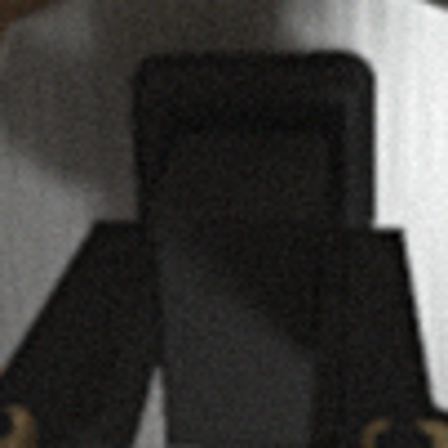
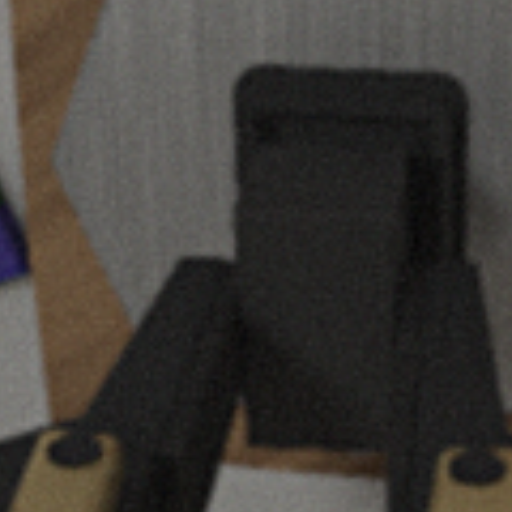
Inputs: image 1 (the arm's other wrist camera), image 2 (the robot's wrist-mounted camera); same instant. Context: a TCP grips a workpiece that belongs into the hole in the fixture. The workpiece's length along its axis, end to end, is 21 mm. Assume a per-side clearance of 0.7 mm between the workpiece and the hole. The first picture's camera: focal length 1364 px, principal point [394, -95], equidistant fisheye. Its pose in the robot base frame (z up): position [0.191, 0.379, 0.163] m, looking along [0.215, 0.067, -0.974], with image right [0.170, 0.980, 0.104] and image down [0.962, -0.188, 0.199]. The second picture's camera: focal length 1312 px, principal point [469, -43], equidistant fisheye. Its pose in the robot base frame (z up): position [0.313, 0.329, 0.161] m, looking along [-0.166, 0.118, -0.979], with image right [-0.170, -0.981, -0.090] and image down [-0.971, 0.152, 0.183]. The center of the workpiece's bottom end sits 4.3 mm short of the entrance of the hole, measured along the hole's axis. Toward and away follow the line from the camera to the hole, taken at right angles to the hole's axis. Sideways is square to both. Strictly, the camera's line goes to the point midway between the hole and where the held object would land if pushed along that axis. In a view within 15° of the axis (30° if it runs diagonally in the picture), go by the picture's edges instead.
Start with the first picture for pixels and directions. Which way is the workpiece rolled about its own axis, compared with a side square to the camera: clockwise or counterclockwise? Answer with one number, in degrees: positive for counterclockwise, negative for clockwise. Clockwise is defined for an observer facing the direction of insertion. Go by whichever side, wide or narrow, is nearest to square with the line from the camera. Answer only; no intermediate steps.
12

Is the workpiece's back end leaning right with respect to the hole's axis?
No

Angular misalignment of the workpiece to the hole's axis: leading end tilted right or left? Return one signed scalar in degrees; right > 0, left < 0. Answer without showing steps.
6
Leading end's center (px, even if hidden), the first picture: [257, 249]
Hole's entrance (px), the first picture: [256, 233]
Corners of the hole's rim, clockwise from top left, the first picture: [174, 114], [333, 112], [334, 342], [184, 345]
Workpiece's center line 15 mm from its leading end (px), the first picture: [244, 312]
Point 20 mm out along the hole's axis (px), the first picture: [258, 316]
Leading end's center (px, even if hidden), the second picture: [336, 257]
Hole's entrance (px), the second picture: [342, 242]
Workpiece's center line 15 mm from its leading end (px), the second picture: [323, 314]
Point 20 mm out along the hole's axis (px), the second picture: [308, 316]
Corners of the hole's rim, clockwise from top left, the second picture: [265, 122], [417, 129], [417, 356], [274, 346]
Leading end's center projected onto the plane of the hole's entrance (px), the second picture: [342, 242]
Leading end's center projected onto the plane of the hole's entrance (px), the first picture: [256, 233]
